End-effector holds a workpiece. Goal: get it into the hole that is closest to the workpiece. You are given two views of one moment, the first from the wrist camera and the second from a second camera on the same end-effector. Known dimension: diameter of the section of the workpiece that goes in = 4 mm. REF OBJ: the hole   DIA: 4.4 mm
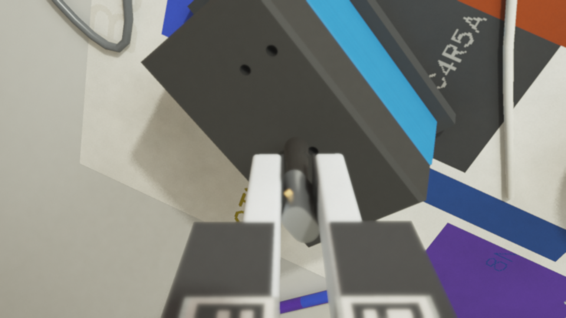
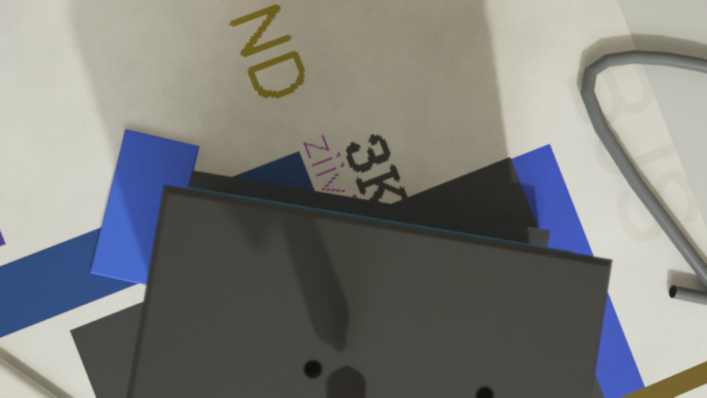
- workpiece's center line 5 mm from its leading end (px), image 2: (346, 385)
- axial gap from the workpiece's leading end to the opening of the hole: 3.9 mm
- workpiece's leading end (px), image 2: (346, 372)
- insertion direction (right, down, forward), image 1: [0.29, -0.56, 0.78]
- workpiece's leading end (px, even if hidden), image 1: (296, 144)
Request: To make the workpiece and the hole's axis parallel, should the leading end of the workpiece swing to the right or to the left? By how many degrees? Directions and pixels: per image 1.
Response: right, 10°
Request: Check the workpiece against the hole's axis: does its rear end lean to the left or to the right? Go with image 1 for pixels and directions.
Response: right
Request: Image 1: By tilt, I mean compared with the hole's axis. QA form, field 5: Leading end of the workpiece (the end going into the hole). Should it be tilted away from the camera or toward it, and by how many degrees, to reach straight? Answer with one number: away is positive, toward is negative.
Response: -19°
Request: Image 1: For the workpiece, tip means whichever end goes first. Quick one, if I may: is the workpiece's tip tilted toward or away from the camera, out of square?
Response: Away
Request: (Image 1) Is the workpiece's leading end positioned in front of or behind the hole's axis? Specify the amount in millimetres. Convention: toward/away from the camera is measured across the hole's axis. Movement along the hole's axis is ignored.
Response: in front, 2.6 mm
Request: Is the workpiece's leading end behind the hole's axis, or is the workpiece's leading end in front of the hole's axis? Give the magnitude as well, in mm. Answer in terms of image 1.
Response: in front, 2.6 mm
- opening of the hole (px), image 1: (313, 151)
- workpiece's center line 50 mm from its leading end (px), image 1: (299, 201)
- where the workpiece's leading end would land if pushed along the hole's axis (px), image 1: (298, 138)
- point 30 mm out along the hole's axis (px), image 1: (292, 198)
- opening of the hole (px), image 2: (312, 369)
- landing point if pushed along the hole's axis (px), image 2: (345, 368)
